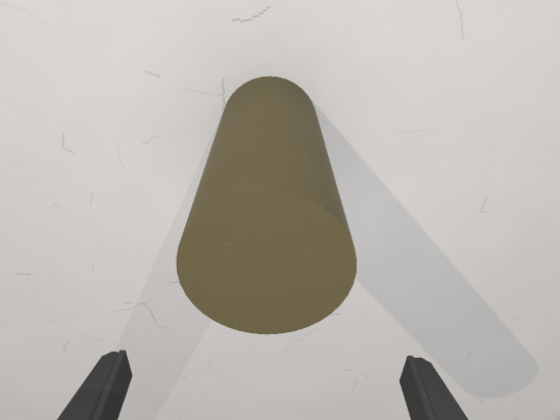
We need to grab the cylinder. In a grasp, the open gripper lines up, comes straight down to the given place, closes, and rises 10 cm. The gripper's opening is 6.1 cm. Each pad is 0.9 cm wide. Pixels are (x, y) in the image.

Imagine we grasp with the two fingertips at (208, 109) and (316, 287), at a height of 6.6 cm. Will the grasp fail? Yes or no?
No
